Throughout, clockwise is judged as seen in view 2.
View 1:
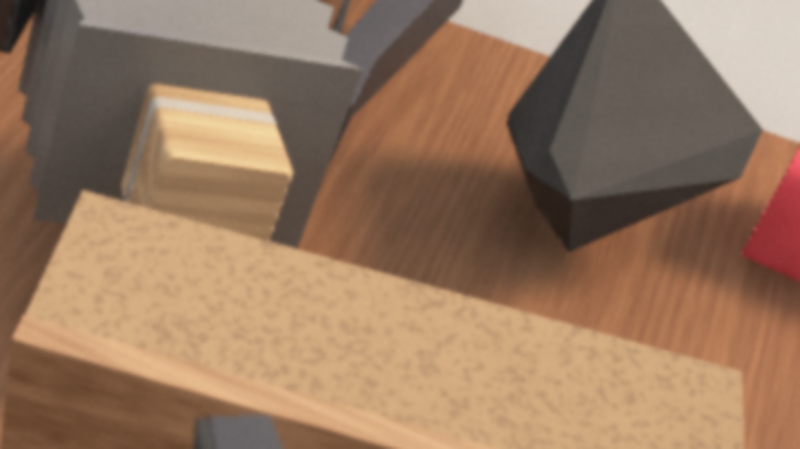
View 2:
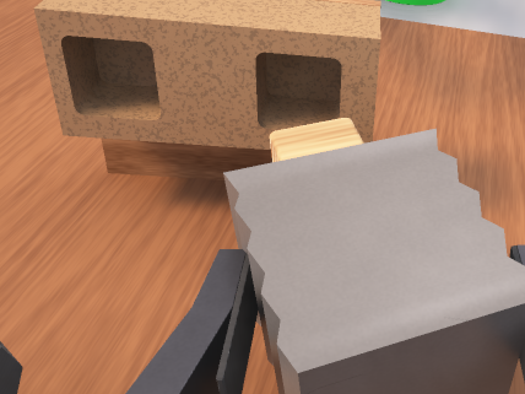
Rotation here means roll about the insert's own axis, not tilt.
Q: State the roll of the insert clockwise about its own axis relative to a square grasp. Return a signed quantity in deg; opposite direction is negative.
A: 2
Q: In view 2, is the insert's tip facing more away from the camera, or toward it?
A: away
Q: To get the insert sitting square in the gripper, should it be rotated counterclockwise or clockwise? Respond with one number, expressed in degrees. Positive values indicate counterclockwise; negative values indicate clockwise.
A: 2
